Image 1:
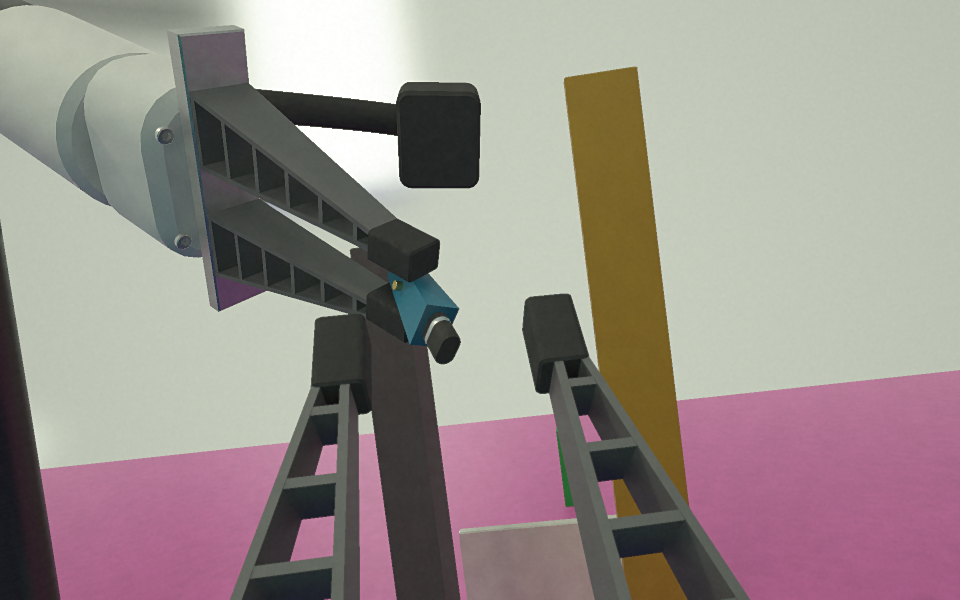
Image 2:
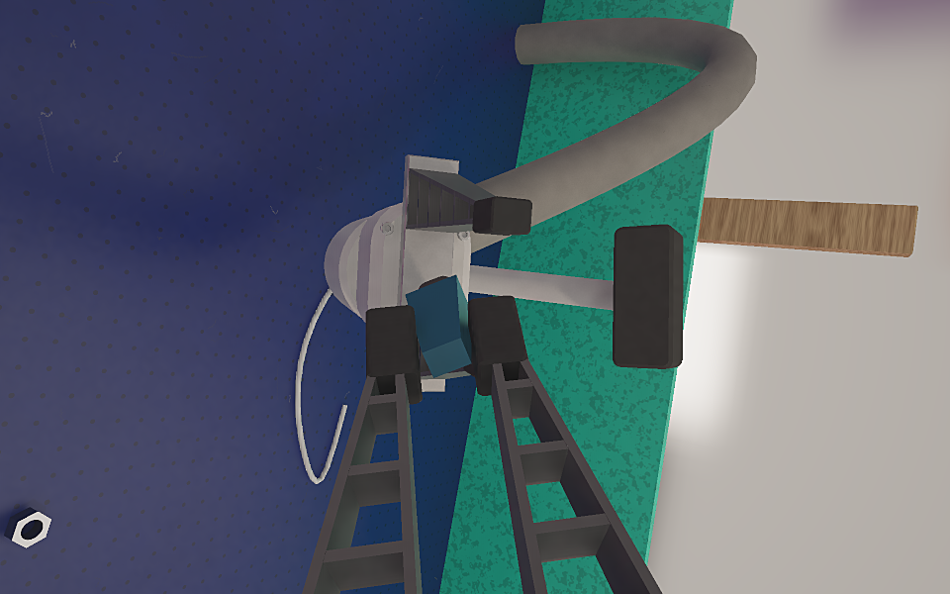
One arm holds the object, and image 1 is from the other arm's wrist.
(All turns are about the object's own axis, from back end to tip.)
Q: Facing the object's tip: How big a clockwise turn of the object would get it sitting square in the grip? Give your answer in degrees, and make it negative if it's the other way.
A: -17
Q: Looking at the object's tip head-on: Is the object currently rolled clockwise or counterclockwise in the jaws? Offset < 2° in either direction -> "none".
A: Clockwise
